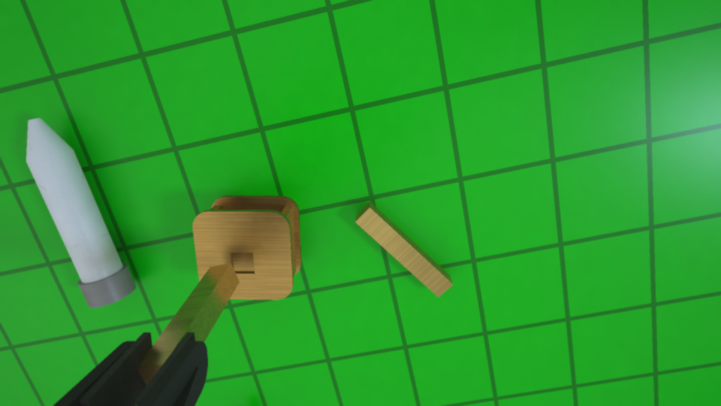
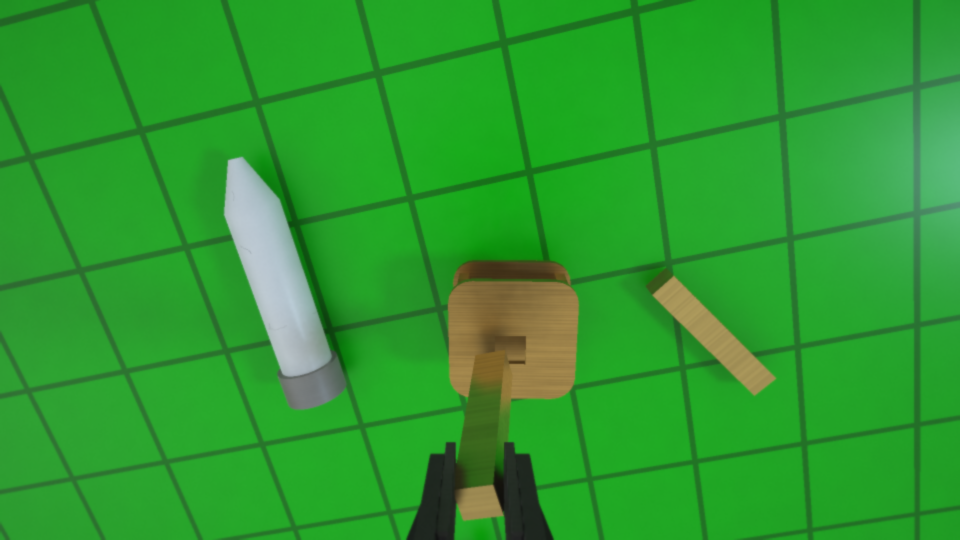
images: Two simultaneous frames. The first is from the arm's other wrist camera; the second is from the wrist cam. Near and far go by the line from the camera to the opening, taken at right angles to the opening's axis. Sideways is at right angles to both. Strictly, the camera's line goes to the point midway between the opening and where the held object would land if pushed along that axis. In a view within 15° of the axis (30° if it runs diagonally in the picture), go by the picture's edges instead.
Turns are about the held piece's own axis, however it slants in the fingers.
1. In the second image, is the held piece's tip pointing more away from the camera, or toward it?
away
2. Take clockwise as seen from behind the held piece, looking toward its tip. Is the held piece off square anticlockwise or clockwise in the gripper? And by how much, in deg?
15° anticlockwise
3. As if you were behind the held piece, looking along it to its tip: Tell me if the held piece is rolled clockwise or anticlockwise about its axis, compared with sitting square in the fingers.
anticlockwise
